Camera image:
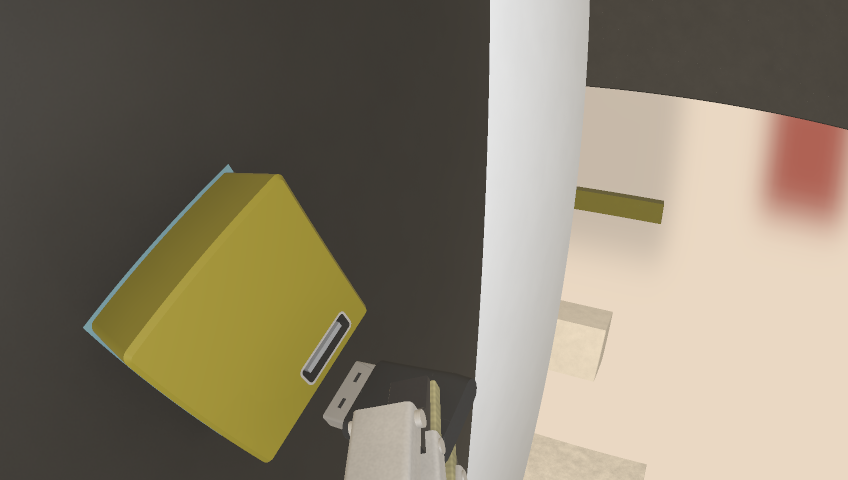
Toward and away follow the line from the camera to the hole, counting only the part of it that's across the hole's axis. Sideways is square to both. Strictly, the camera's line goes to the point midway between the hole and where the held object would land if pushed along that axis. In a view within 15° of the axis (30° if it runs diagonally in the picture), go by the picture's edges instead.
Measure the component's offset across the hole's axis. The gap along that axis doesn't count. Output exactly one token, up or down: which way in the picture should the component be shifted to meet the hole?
up
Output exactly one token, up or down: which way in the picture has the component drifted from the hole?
down
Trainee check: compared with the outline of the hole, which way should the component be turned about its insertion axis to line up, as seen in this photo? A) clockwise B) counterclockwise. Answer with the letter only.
B
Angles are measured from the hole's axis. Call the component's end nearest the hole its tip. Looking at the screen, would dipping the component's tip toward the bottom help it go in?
No
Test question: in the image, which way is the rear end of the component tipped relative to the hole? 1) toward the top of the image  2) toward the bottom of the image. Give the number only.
1
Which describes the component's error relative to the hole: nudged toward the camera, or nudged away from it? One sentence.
It's nudged away from the camera.
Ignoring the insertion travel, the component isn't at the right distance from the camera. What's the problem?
It's too far from the camera.
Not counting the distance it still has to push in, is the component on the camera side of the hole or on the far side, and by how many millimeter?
On the far side, 13.6 mm.
